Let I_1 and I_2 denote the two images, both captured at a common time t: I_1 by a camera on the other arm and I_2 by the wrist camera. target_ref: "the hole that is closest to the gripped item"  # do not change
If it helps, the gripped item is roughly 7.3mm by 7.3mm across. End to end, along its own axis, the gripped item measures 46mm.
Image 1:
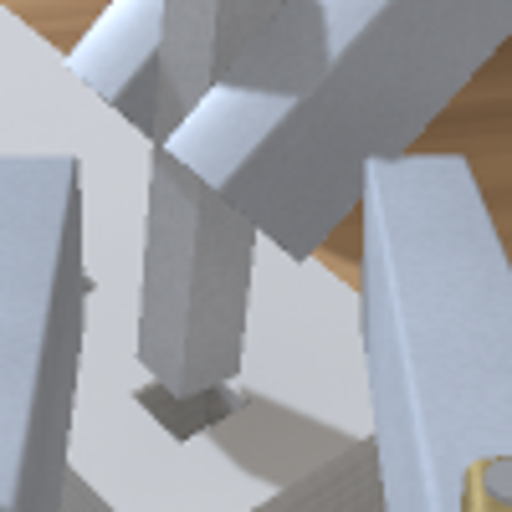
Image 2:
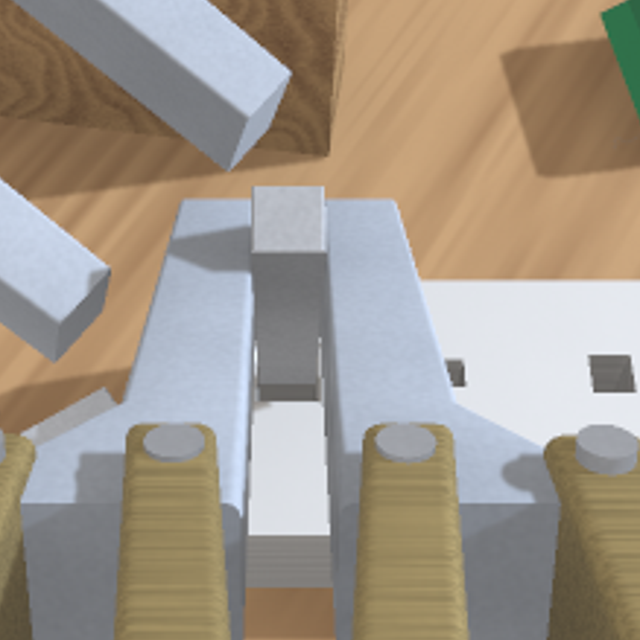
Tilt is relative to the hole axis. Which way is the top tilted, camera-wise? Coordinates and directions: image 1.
Away from the camera.
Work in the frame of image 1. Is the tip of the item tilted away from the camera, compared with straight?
No
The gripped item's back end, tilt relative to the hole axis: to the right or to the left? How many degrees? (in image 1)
right, 9°
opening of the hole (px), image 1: (190, 397)
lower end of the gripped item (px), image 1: (187, 368)
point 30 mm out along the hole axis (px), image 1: (165, 170)
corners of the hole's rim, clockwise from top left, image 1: (134, 394), (198, 357), (246, 401), (181, 440)
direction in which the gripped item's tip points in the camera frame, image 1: [-0.08, 0.83, 0.55]
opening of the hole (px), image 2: (287, 372)
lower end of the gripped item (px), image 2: (287, 357)
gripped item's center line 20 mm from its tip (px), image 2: (287, 306)
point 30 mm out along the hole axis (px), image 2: (288, 251)
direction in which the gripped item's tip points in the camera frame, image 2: [0.01, 0.41, 0.91]
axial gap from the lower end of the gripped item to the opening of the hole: 4 mm
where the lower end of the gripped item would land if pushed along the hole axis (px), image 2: (287, 372)
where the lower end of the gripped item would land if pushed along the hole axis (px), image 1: (190, 397)
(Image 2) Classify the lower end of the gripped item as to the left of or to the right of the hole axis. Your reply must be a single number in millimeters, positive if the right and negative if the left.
0
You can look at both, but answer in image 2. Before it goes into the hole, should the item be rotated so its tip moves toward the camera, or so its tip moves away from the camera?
It should be rotated so its tip moves toward the camera.
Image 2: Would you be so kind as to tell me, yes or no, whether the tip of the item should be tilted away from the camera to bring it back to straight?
No
